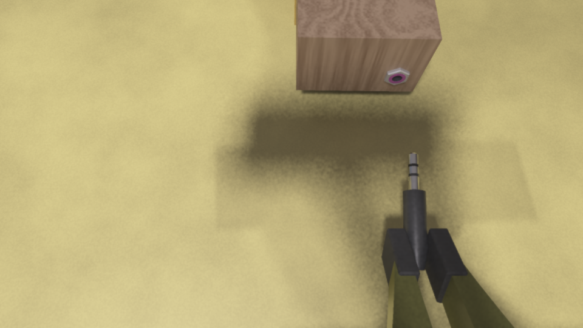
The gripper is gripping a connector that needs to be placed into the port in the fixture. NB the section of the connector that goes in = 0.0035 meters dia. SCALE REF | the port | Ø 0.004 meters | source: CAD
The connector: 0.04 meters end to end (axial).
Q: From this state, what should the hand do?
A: Swing the connector's rear end 5° to the right and 5° nearer to the camera, pivoting on its tip. Shift the connector 2.2 mm to the left and 0.9 mm nearer to the camera. Then slide it straight in.
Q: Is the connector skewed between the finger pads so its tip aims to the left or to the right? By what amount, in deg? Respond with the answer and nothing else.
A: 3° right
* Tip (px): (412, 153)
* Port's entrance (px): (397, 78)
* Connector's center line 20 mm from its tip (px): (414, 208)
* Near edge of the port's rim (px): (396, 75)
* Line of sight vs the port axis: 56°
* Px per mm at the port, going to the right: 2.7
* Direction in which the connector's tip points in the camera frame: [0.06, -0.96, 0.27]
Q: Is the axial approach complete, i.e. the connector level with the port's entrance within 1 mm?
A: No
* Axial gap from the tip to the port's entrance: 32.0 mm
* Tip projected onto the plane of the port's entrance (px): (403, 78)
